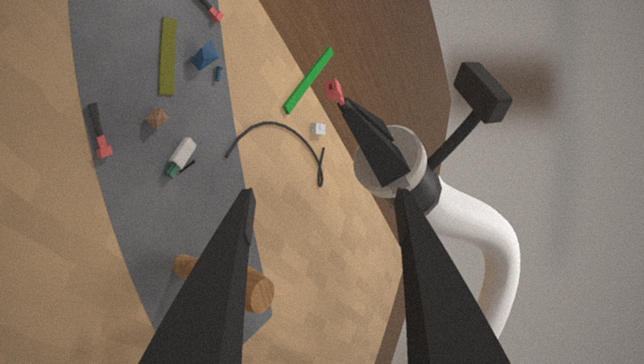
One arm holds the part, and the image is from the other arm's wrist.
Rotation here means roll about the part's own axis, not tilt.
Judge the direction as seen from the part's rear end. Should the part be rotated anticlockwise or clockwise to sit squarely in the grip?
clockwise
